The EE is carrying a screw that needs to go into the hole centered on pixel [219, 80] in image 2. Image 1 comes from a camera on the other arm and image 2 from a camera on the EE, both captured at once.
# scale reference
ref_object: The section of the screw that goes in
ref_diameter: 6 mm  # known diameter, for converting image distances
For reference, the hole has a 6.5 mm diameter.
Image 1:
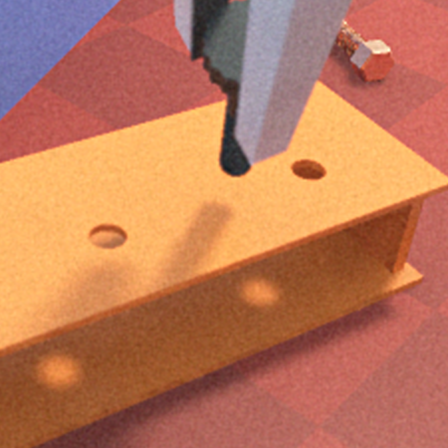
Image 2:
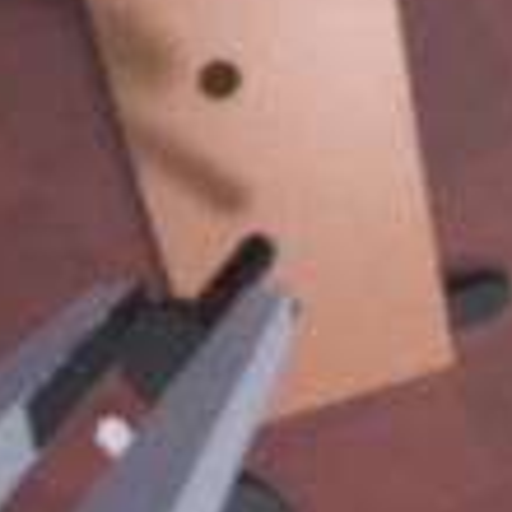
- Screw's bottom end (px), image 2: (259, 250)
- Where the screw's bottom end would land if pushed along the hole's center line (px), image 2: (250, 221)
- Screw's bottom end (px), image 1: (235, 162)
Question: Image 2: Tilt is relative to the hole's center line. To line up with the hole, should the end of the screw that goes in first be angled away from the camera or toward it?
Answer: toward
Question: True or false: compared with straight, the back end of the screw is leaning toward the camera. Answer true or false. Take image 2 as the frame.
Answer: true
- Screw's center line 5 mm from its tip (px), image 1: (237, 149)
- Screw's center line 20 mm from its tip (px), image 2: (216, 305)
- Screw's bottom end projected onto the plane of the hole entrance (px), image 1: (230, 198)
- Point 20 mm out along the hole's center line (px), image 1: (112, 136)
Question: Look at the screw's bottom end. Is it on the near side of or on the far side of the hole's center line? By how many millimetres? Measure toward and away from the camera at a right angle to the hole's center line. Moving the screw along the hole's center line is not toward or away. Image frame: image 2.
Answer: Far side, 24 mm
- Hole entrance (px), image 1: (107, 236)
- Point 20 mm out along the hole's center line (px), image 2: (239, 150)
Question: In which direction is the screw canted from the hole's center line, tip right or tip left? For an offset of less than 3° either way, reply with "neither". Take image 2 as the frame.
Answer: Right
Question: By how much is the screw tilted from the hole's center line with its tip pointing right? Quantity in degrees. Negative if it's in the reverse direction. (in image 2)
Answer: 21.7
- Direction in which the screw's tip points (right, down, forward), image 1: [0.02, 0.41, 0.91]
